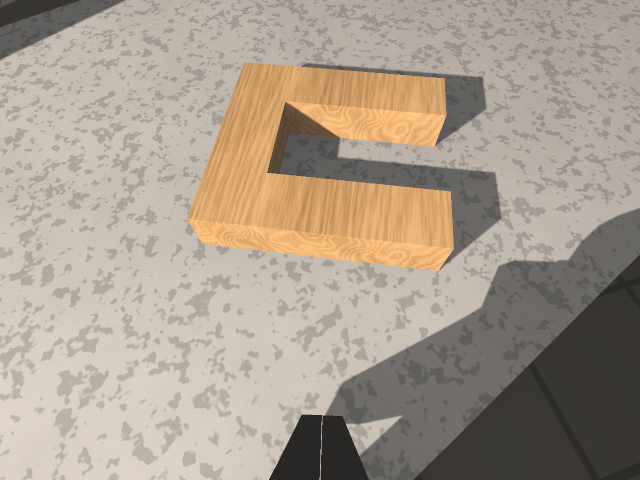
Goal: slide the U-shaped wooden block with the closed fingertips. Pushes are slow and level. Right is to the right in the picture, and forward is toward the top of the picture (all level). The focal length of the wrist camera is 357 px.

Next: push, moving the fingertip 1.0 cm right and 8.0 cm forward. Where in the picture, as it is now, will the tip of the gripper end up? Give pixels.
(345, 211)

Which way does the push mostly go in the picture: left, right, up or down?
up

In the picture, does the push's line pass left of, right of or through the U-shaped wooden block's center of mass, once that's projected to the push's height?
Right of it

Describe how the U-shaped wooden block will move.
It slides, and turns counterclockwise by about 10° (seen from above).

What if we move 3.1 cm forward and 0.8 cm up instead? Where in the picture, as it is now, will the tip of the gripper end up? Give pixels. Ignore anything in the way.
(321, 320)
